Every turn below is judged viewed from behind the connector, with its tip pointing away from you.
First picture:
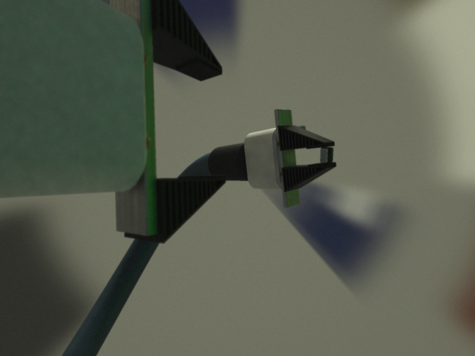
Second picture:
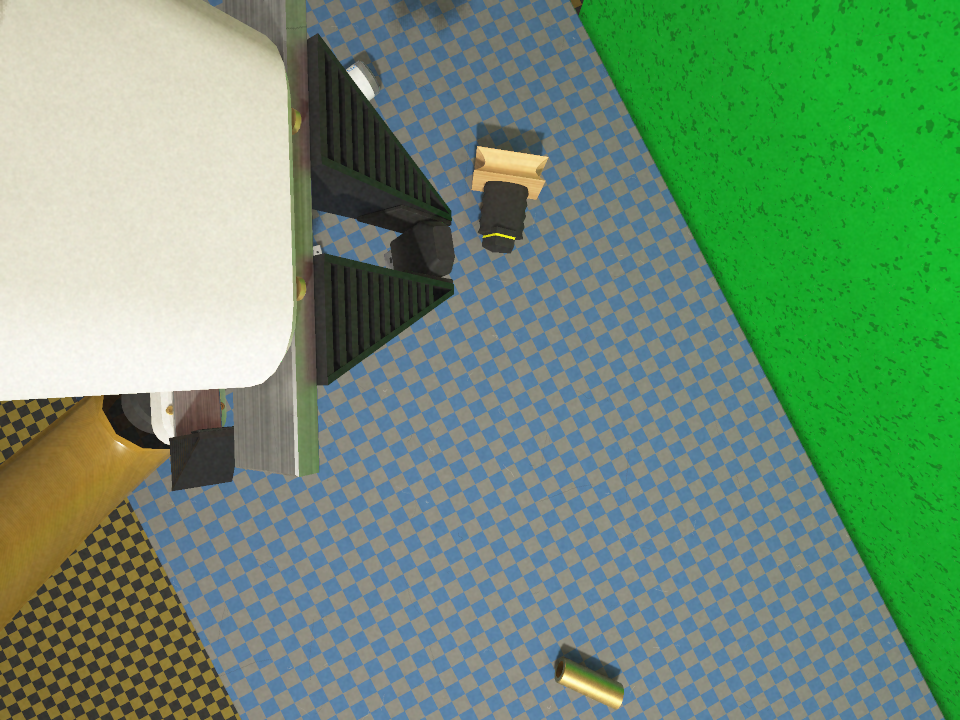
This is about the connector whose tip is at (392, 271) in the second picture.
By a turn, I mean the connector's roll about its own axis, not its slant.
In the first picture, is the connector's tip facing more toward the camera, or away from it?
Toward

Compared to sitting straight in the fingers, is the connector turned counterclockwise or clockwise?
Counterclockwise
